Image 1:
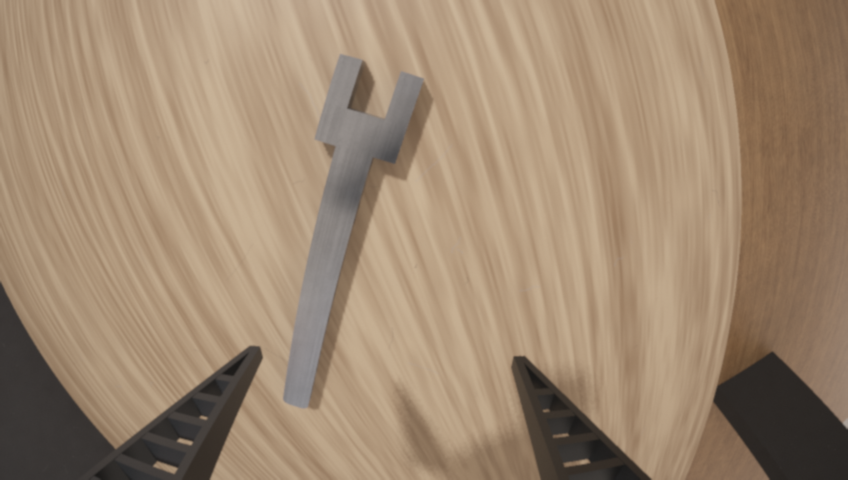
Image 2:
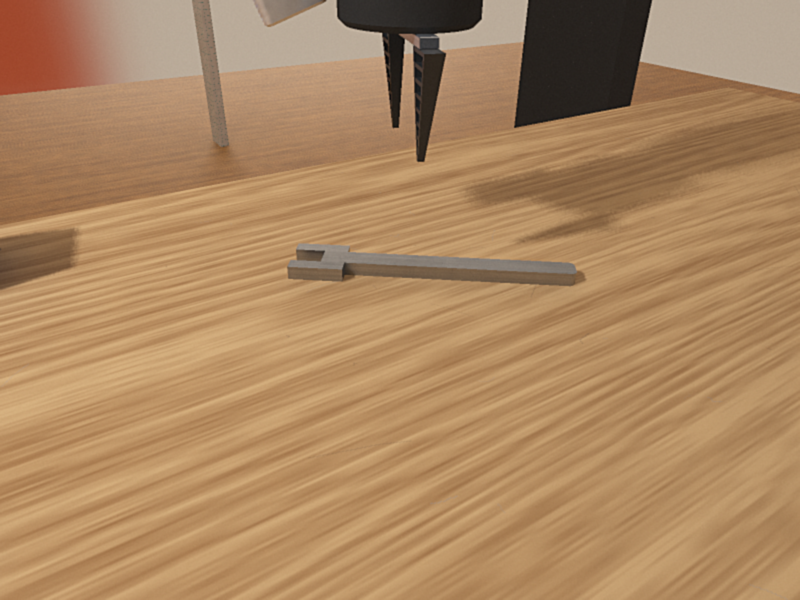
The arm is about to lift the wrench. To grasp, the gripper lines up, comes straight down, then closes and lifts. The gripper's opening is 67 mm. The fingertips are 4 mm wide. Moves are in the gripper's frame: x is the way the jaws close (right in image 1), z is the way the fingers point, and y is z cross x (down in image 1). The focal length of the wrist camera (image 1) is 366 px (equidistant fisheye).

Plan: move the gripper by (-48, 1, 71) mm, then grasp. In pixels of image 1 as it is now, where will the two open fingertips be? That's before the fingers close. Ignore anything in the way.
(225, 249) and (363, 254)

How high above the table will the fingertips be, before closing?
6 mm

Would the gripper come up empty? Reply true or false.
false
